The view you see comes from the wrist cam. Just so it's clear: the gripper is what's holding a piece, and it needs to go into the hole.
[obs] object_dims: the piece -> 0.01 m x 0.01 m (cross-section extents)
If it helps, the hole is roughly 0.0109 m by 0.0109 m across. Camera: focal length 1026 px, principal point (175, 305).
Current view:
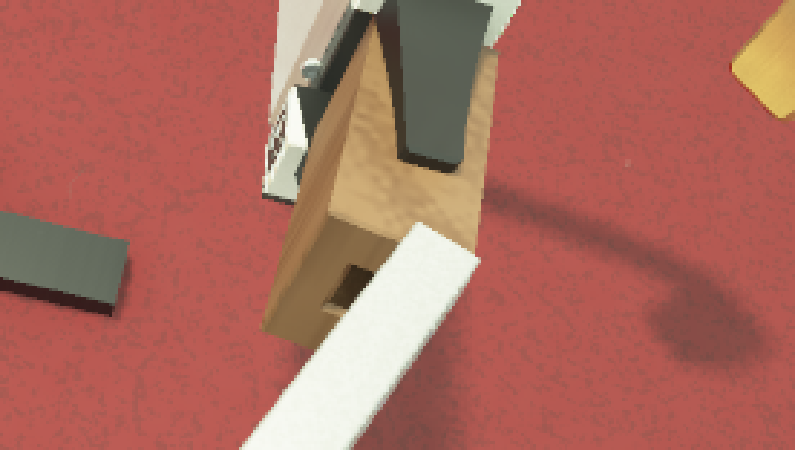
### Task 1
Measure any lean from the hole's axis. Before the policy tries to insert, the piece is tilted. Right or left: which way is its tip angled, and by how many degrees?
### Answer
Right, 21 degrees
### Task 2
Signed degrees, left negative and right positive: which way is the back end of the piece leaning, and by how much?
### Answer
-21°
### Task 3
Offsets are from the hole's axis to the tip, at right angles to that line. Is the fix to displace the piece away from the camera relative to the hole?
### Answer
Yes
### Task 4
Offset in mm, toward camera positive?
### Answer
22.6 mm
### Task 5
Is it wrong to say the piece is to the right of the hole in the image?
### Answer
No
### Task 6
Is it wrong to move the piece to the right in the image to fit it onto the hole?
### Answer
Yes
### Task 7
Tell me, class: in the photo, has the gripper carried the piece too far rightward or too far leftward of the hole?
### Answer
It has carried it too far rightward.
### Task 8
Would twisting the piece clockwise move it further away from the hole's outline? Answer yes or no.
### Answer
No
